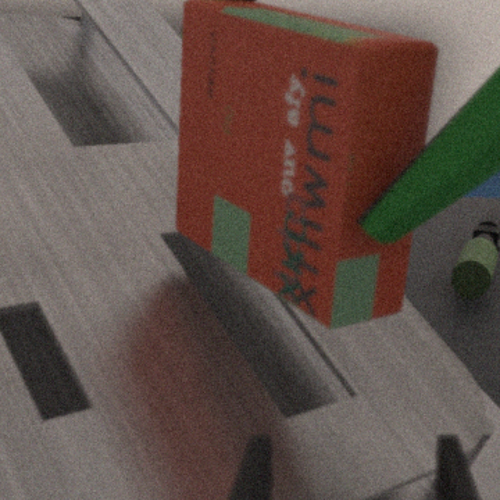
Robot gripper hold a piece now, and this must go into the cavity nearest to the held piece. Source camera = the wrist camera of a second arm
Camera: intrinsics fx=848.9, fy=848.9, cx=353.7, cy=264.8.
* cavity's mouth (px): (253, 310)
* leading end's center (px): (279, 270)
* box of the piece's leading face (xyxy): [181, 225, 393, 330]
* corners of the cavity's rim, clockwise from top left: (159, 233), (228, 224), (357, 395), (285, 419)
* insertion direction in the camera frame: [-0.32, 0.75, 0.58]
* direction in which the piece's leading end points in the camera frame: [-0.11, 0.93, 0.36]
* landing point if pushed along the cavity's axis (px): (258, 327)

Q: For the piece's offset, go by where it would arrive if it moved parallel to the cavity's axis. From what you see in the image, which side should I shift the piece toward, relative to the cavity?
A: The left

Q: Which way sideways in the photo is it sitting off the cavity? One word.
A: right

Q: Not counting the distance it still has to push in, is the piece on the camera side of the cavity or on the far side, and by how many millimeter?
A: On the camera side, 4.2 mm.

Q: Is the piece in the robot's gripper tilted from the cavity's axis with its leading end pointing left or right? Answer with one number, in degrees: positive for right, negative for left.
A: 14.1

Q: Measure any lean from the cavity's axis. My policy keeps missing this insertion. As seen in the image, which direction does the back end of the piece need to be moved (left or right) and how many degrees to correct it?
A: Right, 14.1 degrees

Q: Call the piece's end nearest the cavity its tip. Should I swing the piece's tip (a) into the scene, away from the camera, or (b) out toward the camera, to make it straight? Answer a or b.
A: a
